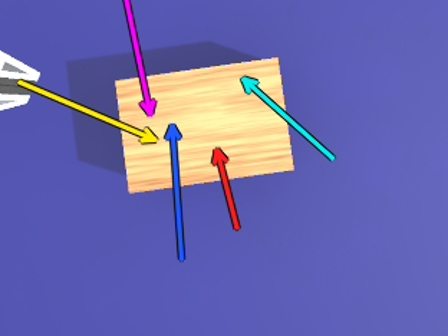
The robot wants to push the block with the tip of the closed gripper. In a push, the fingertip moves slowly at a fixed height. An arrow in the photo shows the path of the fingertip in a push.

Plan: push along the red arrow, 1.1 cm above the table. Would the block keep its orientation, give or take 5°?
Yes
